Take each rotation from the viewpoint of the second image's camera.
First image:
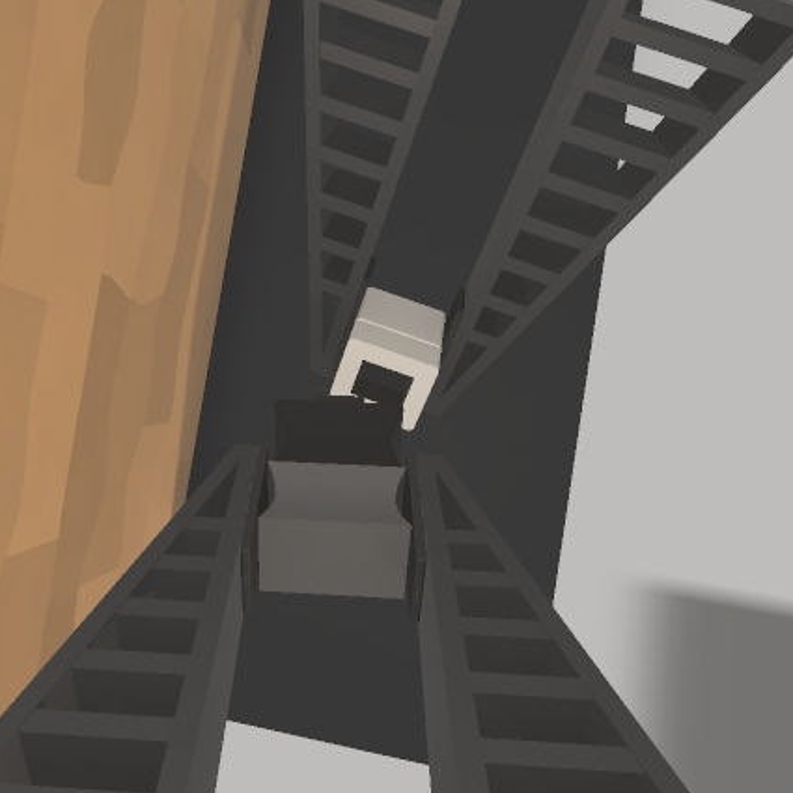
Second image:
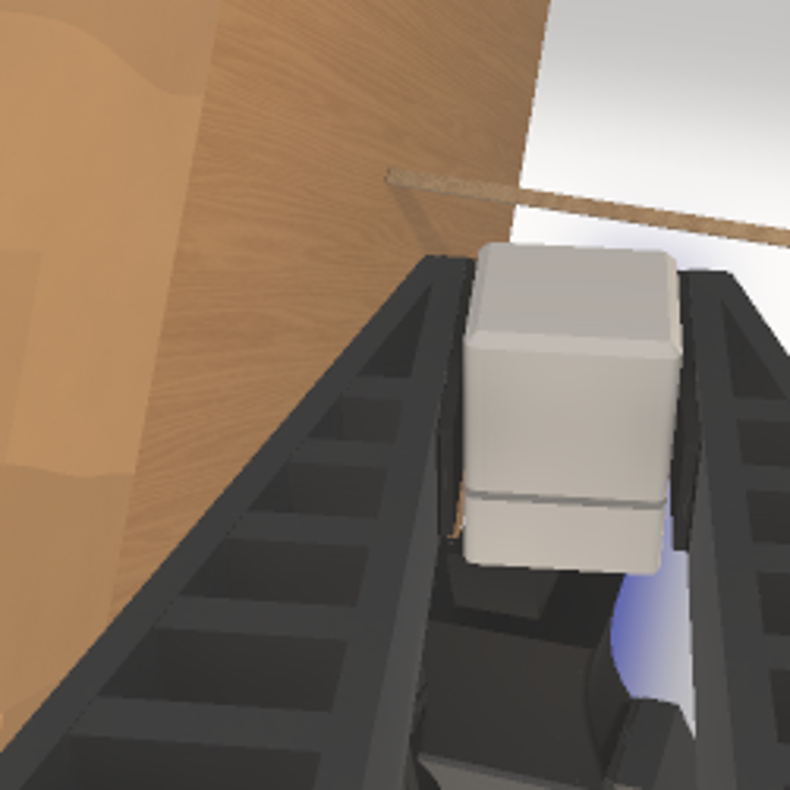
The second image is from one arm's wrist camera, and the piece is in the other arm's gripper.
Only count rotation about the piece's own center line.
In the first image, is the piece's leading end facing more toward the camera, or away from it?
Away
